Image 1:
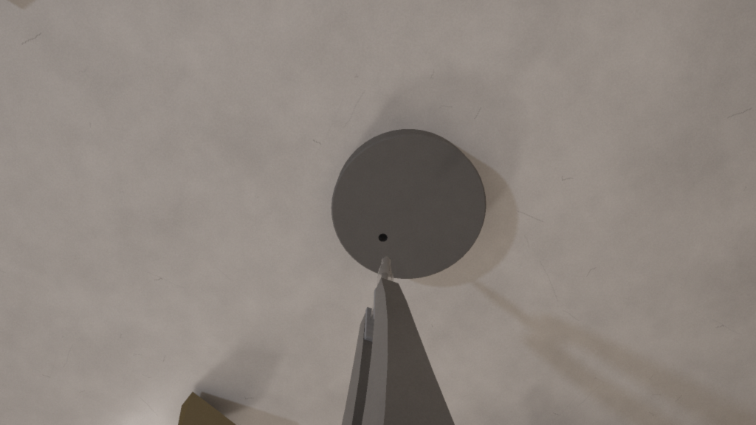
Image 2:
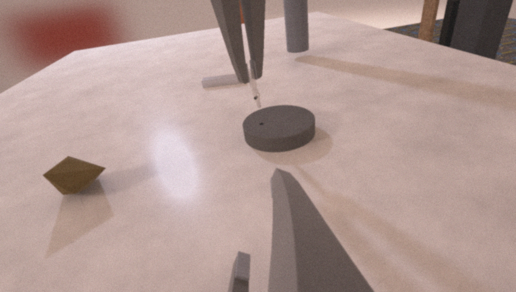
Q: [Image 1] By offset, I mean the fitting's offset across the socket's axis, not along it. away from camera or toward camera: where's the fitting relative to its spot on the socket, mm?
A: away from camera, 1.7 mm
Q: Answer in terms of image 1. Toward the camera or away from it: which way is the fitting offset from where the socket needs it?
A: Away
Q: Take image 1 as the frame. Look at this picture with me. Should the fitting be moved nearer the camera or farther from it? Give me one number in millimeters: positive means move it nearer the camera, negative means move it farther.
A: +1.7 mm
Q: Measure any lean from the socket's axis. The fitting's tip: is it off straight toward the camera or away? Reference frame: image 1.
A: Toward, by 6°.
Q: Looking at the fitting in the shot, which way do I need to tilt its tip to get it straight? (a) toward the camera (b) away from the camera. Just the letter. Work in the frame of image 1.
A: b
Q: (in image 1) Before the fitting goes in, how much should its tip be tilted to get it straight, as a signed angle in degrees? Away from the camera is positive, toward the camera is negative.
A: +6°
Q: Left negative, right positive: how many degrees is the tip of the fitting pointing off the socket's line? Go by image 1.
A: 5°
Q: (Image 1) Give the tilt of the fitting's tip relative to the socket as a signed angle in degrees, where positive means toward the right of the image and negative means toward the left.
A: +5°
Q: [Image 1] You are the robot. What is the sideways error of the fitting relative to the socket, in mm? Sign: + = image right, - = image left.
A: +1.3 mm
